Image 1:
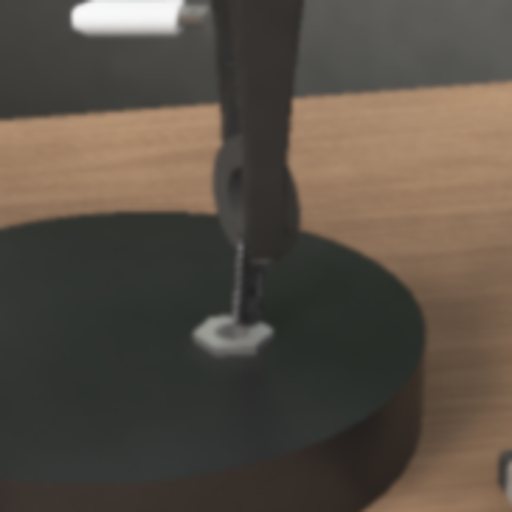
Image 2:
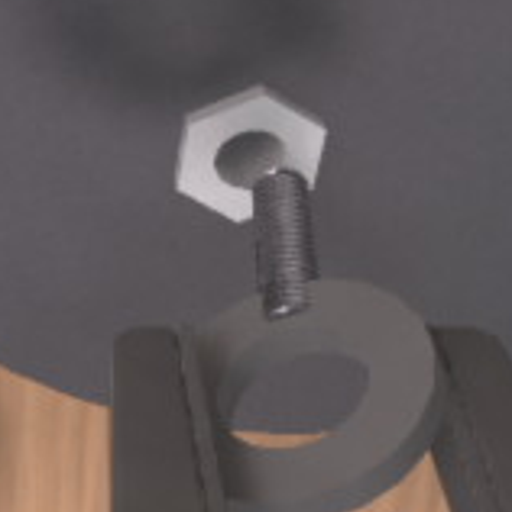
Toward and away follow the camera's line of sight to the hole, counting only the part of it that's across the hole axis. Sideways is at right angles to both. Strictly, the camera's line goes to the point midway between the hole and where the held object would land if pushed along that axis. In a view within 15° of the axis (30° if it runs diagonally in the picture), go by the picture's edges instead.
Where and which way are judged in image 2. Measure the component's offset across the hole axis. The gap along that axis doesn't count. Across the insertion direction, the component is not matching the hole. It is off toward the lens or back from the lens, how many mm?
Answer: Back from the lens, 3.4 mm.
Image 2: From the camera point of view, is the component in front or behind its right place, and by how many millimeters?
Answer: Behind, 3.4 mm
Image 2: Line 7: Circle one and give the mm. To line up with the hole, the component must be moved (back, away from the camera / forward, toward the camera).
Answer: Forward, toward the camera, 3.4 mm
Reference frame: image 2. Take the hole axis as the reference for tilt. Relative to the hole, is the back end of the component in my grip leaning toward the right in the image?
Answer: No
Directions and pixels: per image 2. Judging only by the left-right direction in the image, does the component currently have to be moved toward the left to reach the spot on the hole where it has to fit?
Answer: Yes
